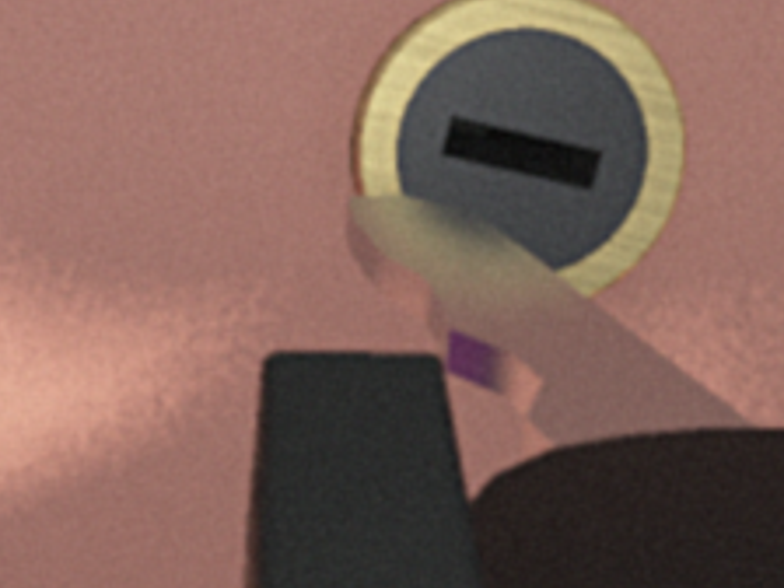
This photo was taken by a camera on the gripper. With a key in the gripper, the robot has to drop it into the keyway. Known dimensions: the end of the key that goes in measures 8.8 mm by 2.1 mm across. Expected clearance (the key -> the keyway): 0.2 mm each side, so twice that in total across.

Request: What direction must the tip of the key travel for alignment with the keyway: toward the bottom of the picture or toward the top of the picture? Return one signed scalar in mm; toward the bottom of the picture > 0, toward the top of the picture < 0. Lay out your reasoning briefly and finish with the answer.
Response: Leading end at [369, 214], keyway at [521, 153]
Gap along the axis ≈ 8.9 mm
Pushed straight in, it lands at [347, 190]
Its miss has a component of 37.7 px toward the bottom of the picture
Scale that way ≈ 16.93 px/mm
Offset = 37.7 / 16.93 = 2.2 mm
So: -2.2
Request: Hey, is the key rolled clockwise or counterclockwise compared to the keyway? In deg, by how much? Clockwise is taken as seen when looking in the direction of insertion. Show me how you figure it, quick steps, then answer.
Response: Across its leading end, its midline runs from [368, 232] to [370, 195]
Matched to the keyway, that would run from [364, 232] to [375, 195]
So it's rolled about 13° counterclockwise
So: Counterclockwise, 13°
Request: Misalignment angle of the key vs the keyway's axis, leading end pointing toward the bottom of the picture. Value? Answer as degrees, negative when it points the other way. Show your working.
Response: Leading end at [369, 214]
30 mm back along its center line: [670, 476]
If it were straight, that would be at [490, 342]
The difference has a component of 143.8 px toward the bottom of the picture
At about 26.54 px/mm, that's 143.8 / 26.54 = 5.4 mm
Its rear end leans asin(5.4 / 30) = 10° that way, so its leading end points toward the top of the picture
So: -10
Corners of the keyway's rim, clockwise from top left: [451, 114], [602, 151], [591, 191], [440, 155]
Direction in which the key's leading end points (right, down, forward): [-0.22, -0.28, 0.93]
